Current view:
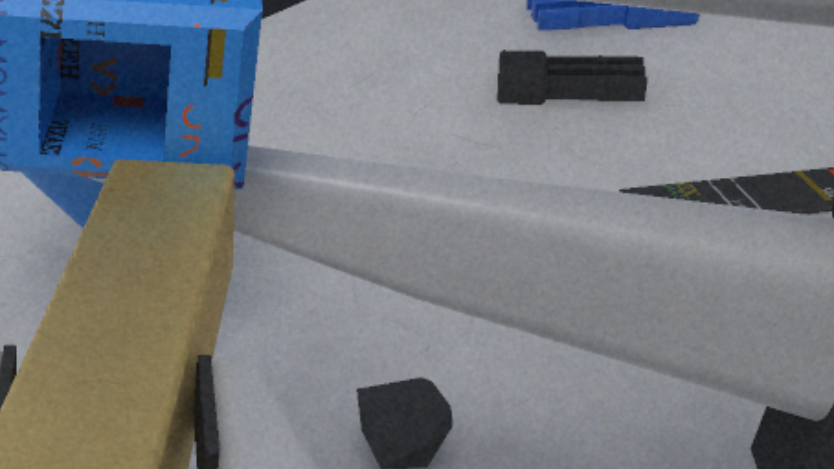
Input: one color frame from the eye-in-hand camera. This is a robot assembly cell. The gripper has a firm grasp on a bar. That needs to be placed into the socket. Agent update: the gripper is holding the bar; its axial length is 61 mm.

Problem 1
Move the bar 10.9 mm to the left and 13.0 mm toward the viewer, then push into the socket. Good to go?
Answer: Not yet. Swing the bar's back end 6 degrees to the right, pivoting on its tip. Roll it 4 degrees clockwise, as seen from its back end. Then make that move, and guide it straight in.
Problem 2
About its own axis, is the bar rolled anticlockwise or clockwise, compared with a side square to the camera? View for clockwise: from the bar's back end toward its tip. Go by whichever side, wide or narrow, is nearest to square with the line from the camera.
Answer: anticlockwise
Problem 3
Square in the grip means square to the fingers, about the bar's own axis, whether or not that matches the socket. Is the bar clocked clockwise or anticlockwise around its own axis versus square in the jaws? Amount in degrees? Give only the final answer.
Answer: anticlockwise, 4 degrees
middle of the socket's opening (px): [103, 101]
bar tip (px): [173, 216]
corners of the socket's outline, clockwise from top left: [40, 36], [171, 45], [163, 163], [39, 154]
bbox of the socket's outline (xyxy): [39, 36, 171, 163]
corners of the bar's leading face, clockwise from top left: [112, 158], [234, 165], [233, 272], [116, 263]
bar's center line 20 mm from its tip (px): [145, 301]
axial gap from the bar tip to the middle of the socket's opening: 1.9 mm
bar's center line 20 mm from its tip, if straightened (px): [164, 304]
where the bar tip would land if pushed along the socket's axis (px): [174, 209]
